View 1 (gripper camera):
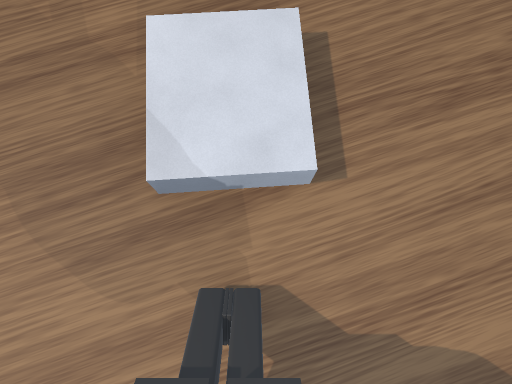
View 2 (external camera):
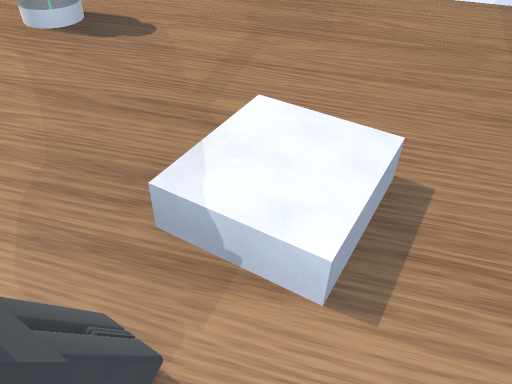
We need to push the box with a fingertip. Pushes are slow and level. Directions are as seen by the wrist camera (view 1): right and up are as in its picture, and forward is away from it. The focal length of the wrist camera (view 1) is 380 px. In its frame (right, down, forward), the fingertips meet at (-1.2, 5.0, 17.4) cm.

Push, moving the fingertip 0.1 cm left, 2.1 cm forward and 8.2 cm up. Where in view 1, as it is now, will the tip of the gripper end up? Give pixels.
(230, 129)

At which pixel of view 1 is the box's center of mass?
(228, 100)

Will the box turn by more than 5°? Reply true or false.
false

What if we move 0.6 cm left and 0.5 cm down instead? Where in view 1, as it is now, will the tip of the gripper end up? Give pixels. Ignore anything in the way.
(216, 313)

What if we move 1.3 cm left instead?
(200, 301)

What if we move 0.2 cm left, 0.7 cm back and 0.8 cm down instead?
(225, 324)
